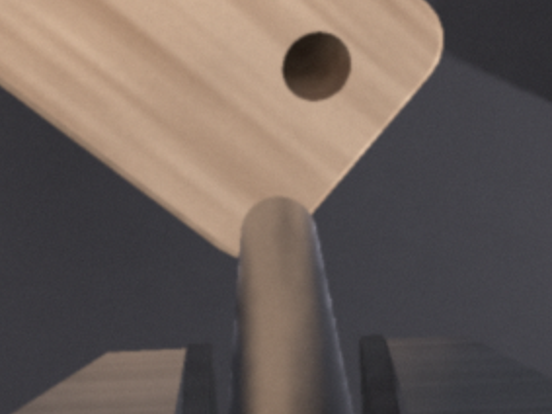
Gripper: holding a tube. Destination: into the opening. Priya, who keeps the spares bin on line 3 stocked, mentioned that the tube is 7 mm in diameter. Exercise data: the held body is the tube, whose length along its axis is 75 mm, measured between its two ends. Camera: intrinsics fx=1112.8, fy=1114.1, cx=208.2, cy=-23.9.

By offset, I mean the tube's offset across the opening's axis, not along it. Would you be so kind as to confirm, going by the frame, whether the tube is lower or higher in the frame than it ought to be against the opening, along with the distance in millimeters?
Lower, 9 mm
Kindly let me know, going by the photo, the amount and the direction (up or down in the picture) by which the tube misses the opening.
Down, 9 mm
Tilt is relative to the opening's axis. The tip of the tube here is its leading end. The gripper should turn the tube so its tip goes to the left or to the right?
So the tip goes to the left.
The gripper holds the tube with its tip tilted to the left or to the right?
The tip is tilted to the right.
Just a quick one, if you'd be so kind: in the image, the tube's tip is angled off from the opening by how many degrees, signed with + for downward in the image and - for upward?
+10°
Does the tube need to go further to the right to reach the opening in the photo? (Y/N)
Y
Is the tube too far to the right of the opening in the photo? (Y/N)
N
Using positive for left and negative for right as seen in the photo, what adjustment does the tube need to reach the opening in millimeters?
-10 mm
